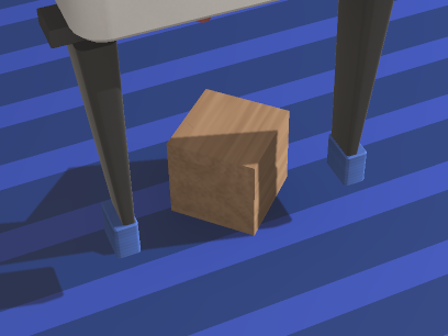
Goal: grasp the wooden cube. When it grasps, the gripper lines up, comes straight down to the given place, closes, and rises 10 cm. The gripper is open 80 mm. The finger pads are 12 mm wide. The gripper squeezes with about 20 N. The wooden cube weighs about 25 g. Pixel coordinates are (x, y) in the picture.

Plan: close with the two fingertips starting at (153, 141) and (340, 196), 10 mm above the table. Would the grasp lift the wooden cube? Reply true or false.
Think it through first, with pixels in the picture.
Way in: clear.
The fingers overlap it by 25 mm from their tips.
Width at the pads: 34 mm
Once gripped, the pads press on it head-on.
Weight: about 25 g
Center of mass: (229, 161), 6 mm horizontally from the middle of where it's gripped
The pads can hold that.
Answer: true
